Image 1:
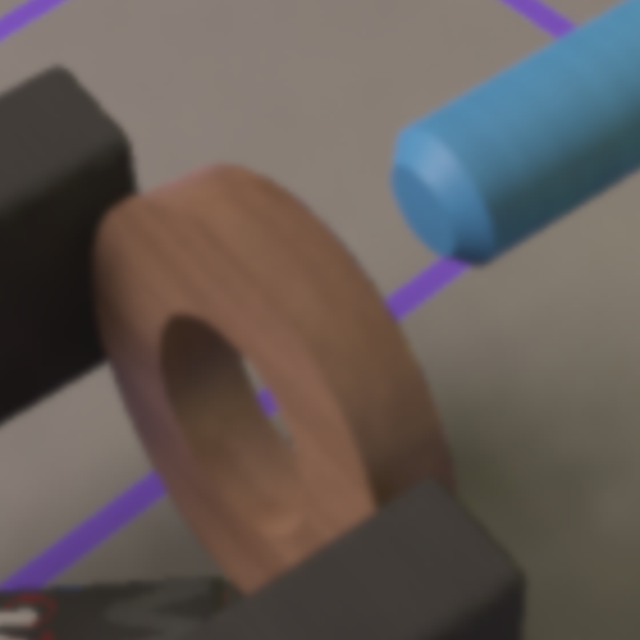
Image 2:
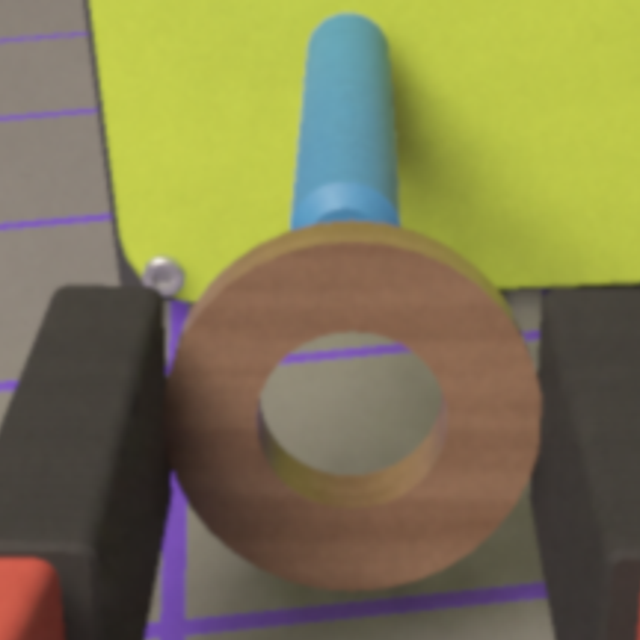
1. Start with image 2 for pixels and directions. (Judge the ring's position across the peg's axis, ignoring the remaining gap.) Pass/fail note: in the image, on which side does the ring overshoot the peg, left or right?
Right

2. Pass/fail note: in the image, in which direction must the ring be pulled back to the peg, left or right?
Left

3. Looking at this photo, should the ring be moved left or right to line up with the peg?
It should be moved left.

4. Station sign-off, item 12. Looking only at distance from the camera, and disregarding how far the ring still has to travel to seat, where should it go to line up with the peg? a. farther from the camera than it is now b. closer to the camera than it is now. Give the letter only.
b

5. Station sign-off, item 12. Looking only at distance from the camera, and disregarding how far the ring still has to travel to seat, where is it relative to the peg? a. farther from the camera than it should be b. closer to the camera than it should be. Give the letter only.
a

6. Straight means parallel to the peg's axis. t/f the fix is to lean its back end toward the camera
false
